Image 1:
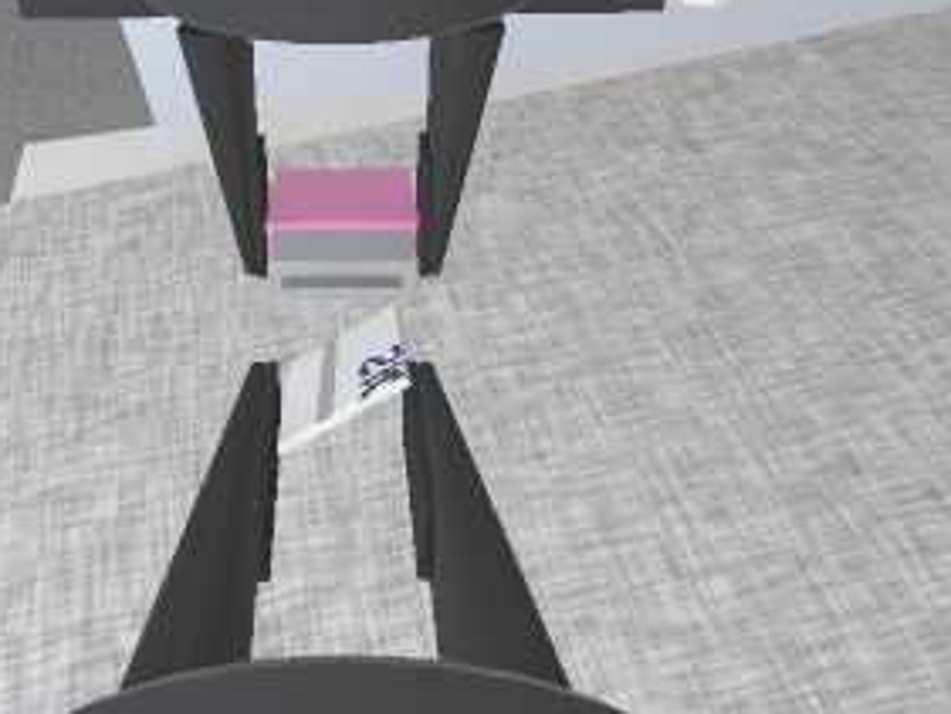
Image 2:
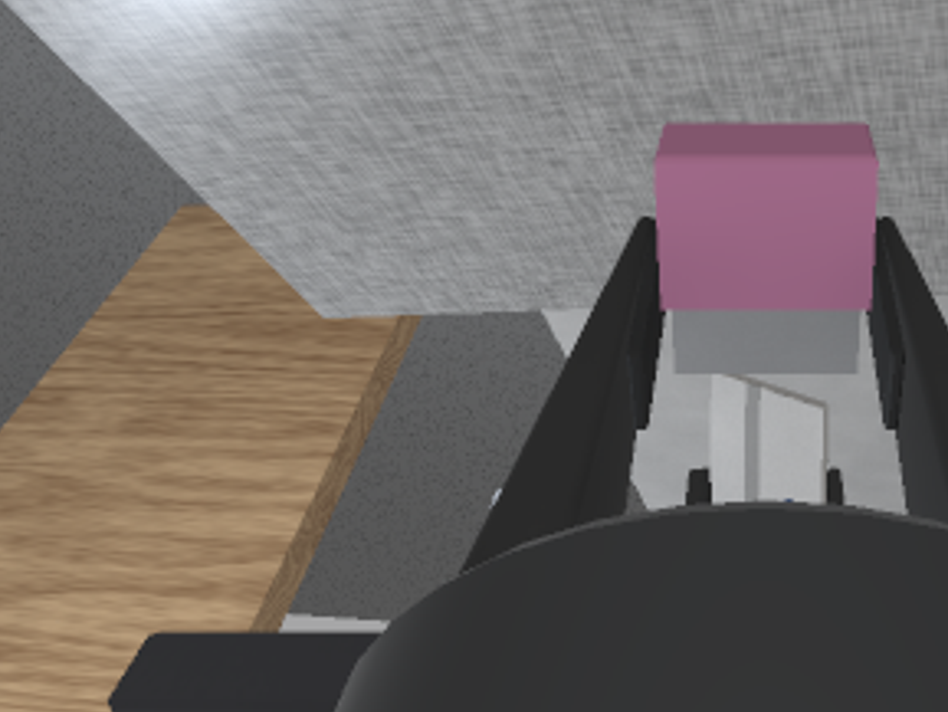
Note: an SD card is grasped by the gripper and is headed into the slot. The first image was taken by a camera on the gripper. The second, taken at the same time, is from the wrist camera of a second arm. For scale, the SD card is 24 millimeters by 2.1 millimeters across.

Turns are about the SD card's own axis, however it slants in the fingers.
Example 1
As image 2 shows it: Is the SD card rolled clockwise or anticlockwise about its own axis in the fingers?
Clockwise

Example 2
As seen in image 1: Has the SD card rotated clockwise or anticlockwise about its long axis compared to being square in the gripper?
Anticlockwise

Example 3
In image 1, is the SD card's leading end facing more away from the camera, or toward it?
Away
